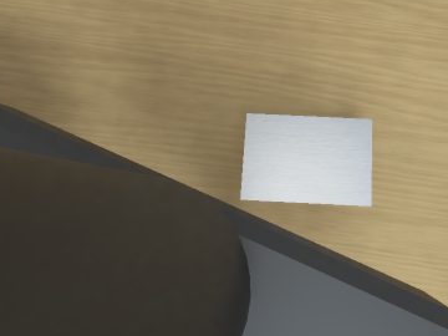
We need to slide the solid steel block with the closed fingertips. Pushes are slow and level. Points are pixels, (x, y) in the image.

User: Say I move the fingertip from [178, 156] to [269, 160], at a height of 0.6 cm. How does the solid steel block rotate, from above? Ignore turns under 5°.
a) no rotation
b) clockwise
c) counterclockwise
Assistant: a
